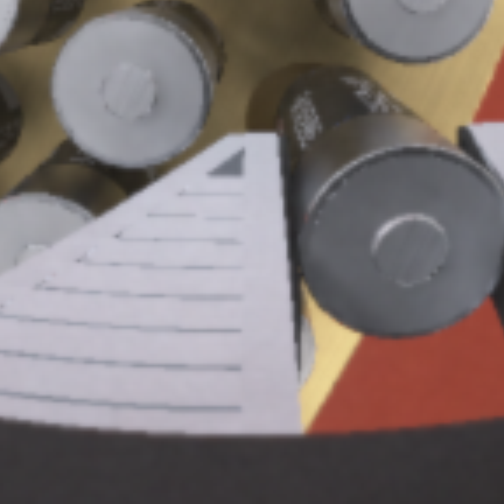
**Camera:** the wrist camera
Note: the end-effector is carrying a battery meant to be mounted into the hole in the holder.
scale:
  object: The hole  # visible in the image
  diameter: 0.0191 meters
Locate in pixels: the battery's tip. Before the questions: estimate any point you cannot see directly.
(334, 121)
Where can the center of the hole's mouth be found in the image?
(305, 120)
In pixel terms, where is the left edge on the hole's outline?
(245, 120)
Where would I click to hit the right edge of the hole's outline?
(365, 118)
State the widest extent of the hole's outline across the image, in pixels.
121
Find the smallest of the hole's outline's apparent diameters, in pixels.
114
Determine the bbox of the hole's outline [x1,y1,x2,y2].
[245, 62, 365, 176]
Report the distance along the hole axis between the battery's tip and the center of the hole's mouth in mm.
Can't tell exactly from nearly end-on: probably 0 to 5 mm. A look from the side would help.
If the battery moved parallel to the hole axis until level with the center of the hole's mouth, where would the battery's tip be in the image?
(332, 118)
